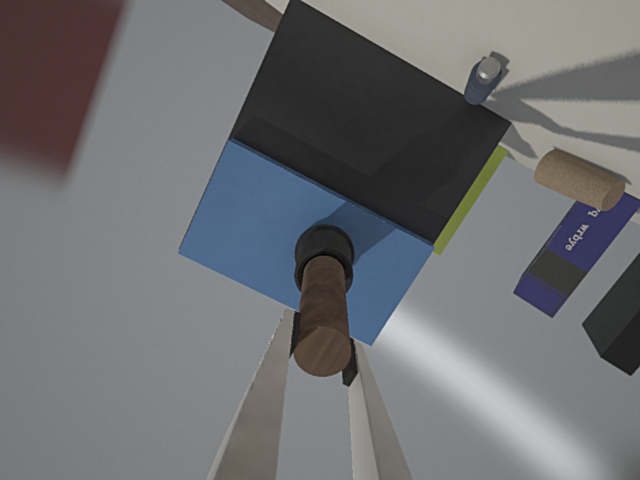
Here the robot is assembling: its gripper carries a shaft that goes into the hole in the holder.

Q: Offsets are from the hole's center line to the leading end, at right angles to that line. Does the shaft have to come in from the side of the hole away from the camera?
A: No
